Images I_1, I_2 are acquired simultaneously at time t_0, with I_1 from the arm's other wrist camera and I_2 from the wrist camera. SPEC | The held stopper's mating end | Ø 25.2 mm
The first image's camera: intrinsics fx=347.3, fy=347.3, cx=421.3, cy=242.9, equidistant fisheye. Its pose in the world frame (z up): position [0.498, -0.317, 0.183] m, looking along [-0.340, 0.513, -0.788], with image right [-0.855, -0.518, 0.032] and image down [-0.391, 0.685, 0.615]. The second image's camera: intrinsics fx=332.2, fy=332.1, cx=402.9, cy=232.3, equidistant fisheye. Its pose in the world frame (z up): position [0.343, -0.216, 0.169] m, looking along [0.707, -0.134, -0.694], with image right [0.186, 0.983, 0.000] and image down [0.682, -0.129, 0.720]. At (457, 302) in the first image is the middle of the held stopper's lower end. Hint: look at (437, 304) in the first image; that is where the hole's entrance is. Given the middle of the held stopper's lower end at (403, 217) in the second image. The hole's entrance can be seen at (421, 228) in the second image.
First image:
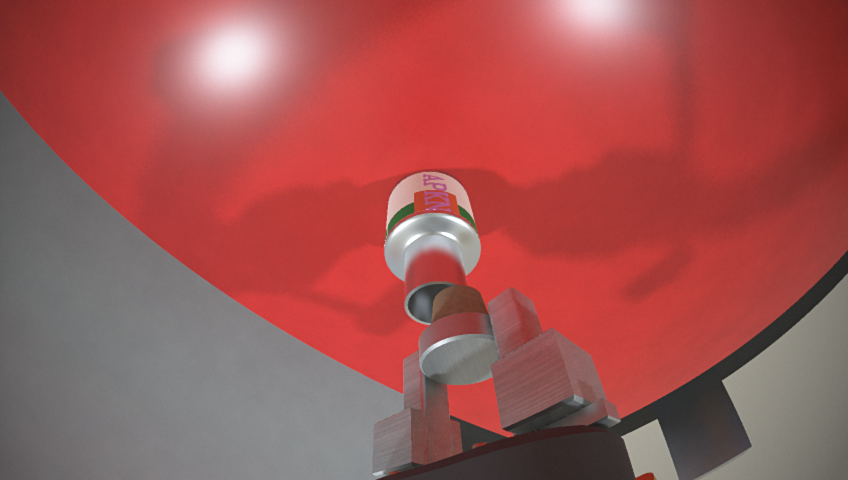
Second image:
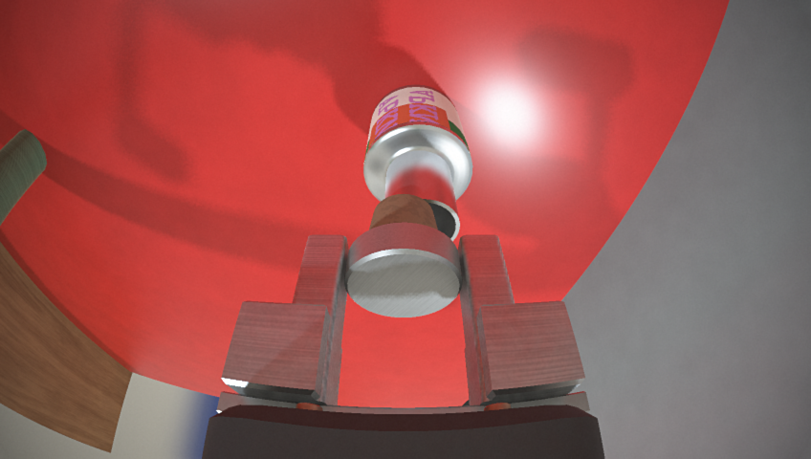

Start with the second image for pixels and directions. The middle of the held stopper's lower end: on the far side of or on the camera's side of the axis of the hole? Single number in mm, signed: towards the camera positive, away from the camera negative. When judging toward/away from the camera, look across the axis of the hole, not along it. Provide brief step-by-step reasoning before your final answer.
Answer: The second image: leading end at (403, 217), hole at (421, 228)
The first image: leading end at (457, 302), hole at (437, 304)
Let g be the gap along the axis, d the offset away from the second image's camera, and s the offset to the right in the second image
s ≈ -6.5 mm
In the second image it looks -4.4 mm out along the axis: 0.71 g + 0.7 d + 0.03 s = -4.4
In the first image it looks -0.1 mm out along the axis: 0.75 g - 0.47 d + 0.47 s = -0.1
Solving: g = 0.1 mm, d = -6.1 mm
So: 6.1
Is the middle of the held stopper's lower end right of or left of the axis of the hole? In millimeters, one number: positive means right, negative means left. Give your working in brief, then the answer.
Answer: Leading end at (403, 217), hole at (421, 228)
Gap along the axis ≈ 0.1 mm
Pushed straight in, it lands at (403, 216)
Its miss has a component of 17.8 px left
Scale that way ≈ 2.73 px/mm
Offset = 17.8 / 2.73 = 6.5 mm
So: -6.5
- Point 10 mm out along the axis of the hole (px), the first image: (438, 322)
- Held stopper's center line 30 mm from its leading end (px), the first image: (466, 360)
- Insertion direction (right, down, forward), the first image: [-0.03, -0.61, 0.79]
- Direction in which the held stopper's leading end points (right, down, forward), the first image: [-0.03, -0.61, 0.79]
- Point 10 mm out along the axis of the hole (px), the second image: (422, 248)
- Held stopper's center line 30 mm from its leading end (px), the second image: (403, 286)
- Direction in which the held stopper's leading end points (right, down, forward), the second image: [0.00, -0.72, 0.69]
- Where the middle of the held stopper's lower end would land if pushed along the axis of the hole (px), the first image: (457, 302)
